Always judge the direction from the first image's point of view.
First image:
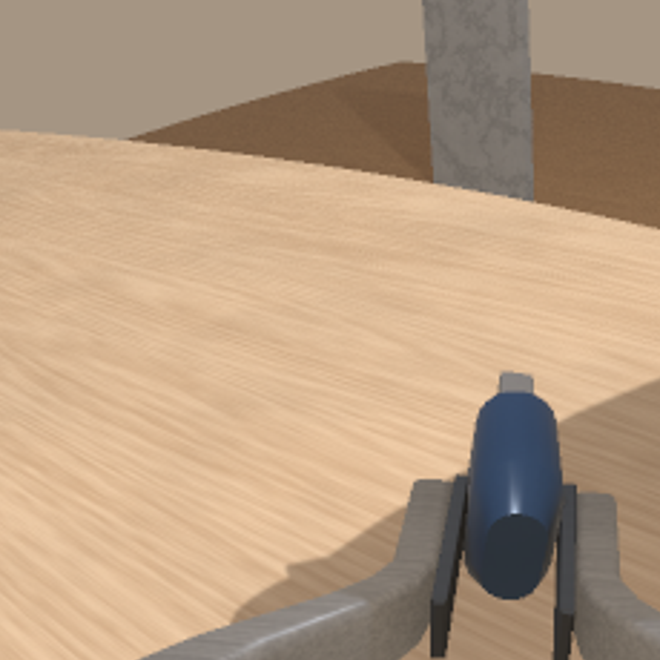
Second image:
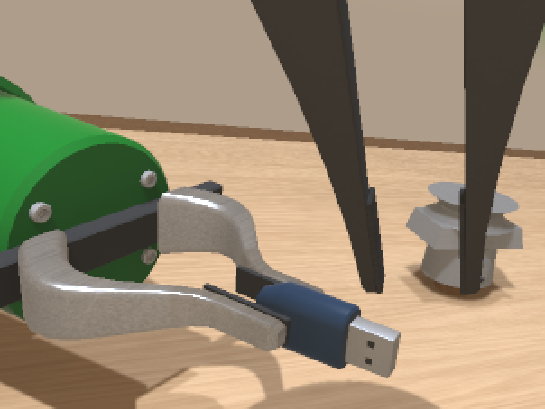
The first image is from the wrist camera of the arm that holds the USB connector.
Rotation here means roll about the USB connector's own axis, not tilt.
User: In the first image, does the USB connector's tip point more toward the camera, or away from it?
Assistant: away
